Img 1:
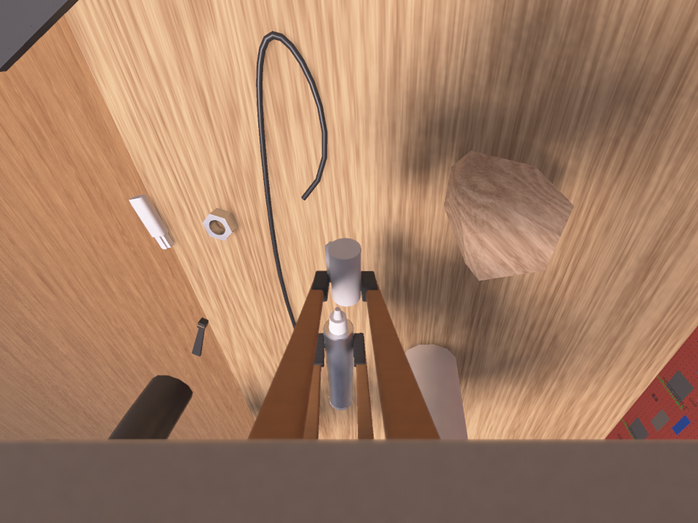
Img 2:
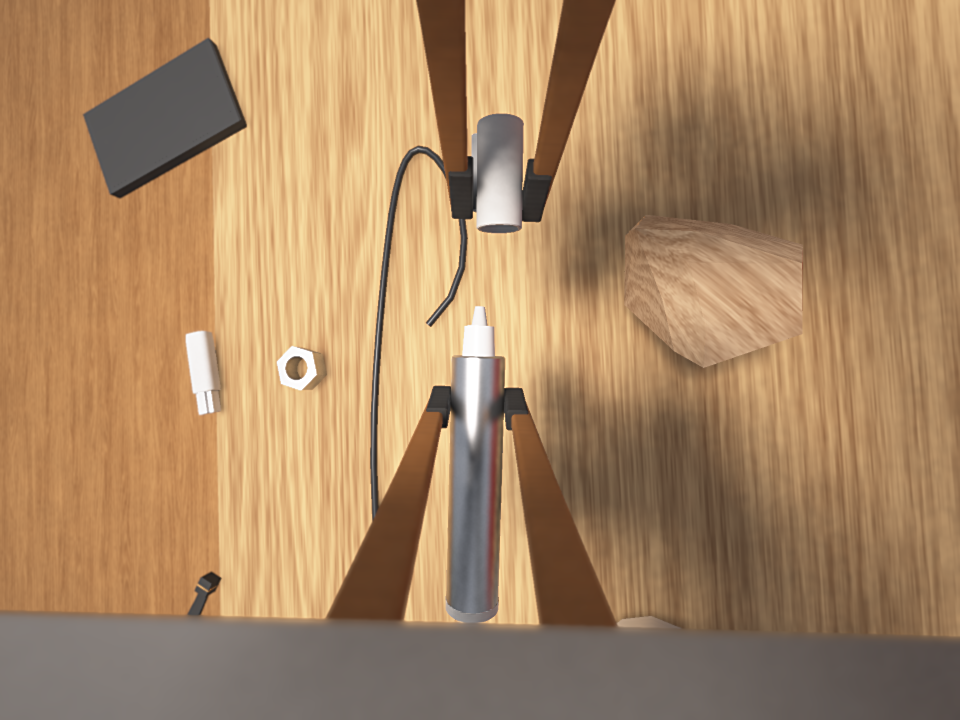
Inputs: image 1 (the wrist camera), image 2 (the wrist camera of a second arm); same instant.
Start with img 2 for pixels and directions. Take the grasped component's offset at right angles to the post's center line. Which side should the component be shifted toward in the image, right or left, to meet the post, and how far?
Left, 5 mm

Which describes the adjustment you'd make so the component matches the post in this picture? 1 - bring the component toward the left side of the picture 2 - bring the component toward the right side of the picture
1

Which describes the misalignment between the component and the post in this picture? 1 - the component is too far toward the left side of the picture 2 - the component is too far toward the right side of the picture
2

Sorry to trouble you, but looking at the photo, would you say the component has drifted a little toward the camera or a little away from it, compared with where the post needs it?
toward

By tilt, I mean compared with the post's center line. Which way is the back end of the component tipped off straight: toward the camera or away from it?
The back end is tipped toward the camera.

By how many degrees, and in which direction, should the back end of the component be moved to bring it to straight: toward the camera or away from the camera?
3°, away from the camera

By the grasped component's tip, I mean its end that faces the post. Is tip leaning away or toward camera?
away
